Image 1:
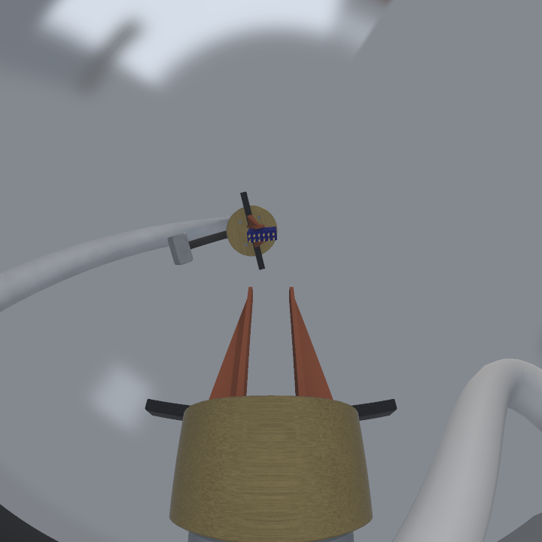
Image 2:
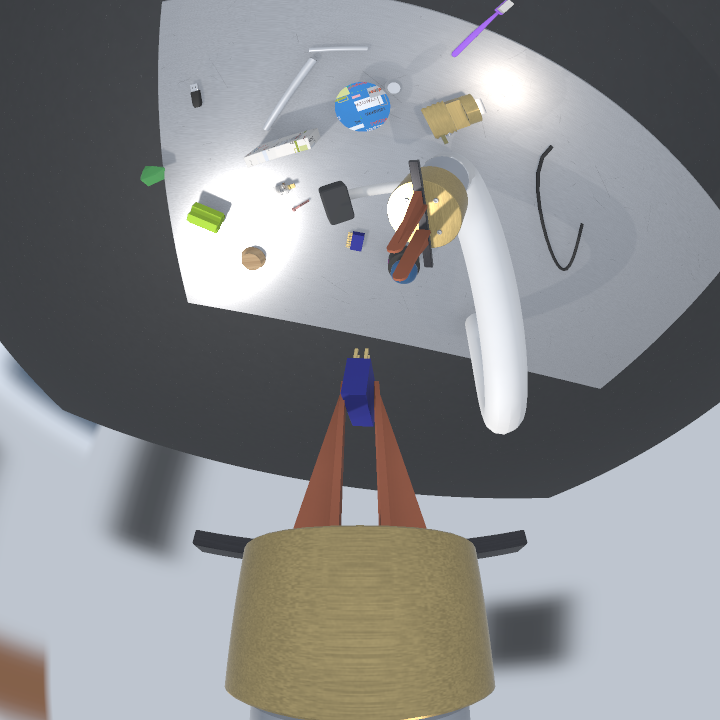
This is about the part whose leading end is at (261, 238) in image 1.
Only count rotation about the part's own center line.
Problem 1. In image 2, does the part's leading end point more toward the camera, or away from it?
Away
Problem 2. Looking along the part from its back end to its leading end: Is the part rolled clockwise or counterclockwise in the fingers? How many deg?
Counterclockwise, 8°
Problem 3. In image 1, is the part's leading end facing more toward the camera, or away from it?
Toward
